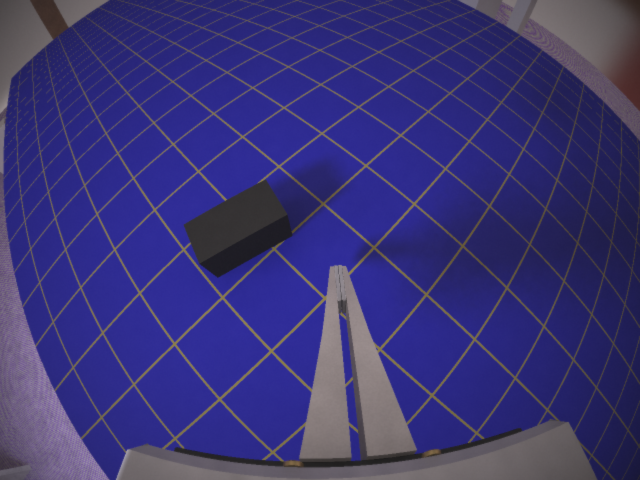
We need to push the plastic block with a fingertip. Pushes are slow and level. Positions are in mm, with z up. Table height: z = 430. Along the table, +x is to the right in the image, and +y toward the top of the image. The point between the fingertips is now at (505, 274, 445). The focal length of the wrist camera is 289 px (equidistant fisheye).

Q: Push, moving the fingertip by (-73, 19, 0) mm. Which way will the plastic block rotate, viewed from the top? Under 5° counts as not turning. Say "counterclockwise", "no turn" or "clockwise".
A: clockwise
